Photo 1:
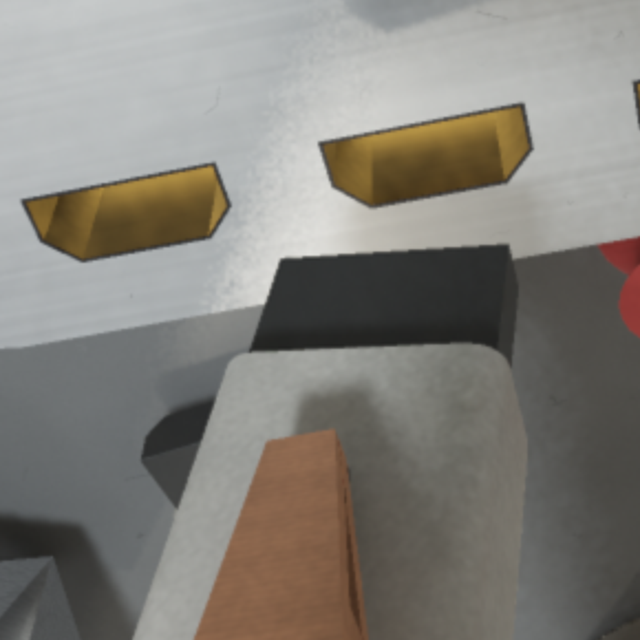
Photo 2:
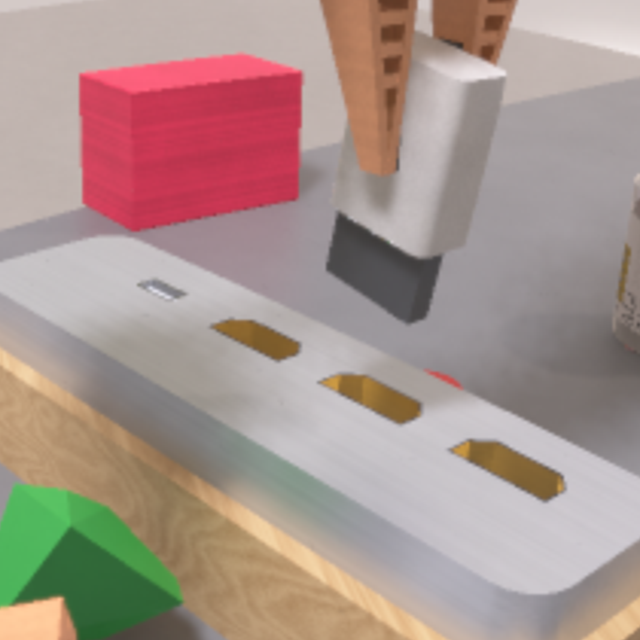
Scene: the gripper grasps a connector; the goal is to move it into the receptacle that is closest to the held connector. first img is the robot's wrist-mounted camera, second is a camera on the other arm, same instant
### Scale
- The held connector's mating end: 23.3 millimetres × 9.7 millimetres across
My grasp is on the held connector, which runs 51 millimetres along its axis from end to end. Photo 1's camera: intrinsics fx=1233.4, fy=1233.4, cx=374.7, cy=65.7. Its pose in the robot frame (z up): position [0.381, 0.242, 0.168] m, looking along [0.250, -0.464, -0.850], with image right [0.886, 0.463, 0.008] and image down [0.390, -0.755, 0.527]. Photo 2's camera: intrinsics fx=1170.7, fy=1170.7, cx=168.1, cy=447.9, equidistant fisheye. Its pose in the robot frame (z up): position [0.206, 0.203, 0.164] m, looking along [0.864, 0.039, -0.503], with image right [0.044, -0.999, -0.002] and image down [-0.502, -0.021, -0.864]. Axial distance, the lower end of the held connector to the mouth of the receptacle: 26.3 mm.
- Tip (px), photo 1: [402, 285]
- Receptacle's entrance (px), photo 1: [429, 159]
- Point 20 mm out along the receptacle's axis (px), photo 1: [438, 271]
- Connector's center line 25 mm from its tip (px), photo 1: [359, 492]
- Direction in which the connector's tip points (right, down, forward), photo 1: [0.16, -0.55, 0.82]
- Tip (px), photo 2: [381, 292]
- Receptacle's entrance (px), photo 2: [375, 395]
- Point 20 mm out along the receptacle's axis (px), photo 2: [382, 310]
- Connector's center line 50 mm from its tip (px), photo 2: [433, 59]
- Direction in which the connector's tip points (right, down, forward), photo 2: [-0.11, 0.78, 0.62]
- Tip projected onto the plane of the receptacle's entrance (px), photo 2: [371, 407]
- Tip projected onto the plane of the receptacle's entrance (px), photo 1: [396, 135]
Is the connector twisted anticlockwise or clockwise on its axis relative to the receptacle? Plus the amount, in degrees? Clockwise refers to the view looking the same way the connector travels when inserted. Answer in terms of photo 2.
0 degrees
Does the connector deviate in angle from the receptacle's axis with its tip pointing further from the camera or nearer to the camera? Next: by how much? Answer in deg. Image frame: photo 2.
Further, 7 degrees
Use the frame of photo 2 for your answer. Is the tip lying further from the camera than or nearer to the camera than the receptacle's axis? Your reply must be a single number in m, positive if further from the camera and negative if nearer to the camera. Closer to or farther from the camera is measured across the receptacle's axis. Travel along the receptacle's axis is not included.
-0.005
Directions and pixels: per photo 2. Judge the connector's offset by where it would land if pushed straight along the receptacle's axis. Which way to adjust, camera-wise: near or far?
Far.
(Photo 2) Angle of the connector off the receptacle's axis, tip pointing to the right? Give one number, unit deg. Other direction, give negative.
-8
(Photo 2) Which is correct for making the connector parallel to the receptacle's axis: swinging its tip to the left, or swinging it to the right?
Right
